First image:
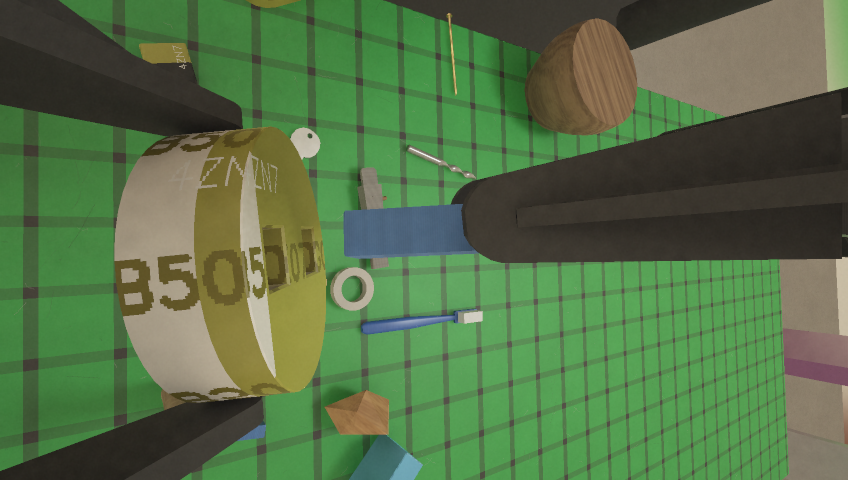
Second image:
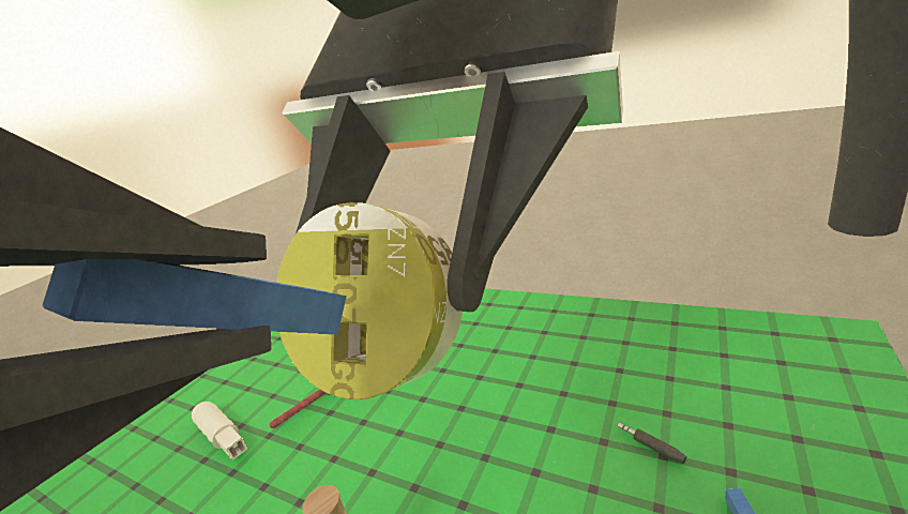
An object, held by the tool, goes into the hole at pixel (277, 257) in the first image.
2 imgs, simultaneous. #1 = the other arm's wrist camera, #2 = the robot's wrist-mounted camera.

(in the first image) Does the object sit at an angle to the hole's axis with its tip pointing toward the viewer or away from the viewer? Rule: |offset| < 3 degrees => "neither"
away
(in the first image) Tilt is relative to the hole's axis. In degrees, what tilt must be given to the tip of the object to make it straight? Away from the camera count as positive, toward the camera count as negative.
-8.7°
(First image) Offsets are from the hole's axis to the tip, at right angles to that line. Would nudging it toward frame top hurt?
Yes
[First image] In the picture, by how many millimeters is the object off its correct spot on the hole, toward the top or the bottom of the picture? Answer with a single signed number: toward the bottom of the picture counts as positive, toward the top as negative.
-2 mm
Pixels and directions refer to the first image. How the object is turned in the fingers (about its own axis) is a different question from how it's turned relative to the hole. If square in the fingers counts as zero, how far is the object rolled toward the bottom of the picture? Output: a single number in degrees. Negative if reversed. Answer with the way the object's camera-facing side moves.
-12.2
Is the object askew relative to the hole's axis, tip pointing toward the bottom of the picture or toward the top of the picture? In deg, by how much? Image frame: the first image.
up, 2.9 degrees
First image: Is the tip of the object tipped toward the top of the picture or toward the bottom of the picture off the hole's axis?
up
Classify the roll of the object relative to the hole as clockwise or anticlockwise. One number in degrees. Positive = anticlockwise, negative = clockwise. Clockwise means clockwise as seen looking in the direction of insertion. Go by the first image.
-7.5
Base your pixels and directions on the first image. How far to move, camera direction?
13 mm toward the camera.
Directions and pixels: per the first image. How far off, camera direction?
13 mm too far from the camera.
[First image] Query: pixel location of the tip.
(350, 236)
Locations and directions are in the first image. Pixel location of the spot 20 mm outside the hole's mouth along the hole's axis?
(402, 244)
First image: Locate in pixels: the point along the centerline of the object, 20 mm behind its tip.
(455, 230)
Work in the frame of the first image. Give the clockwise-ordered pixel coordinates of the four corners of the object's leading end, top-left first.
(343, 213), (355, 219), (356, 256), (344, 254)
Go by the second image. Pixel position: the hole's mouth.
(350, 255)
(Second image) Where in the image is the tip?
(329, 311)
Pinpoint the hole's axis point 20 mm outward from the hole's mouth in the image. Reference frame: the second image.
(287, 250)
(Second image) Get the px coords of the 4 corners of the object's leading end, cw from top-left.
(320, 292), (346, 297), (338, 332), (312, 325)
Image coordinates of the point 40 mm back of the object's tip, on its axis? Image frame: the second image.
(120, 287)
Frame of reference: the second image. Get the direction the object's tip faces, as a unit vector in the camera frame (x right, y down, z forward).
[0.45, 0.19, 0.87]
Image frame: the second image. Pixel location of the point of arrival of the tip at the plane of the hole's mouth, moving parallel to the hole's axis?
(357, 308)
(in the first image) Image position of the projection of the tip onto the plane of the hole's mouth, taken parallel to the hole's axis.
(298, 241)
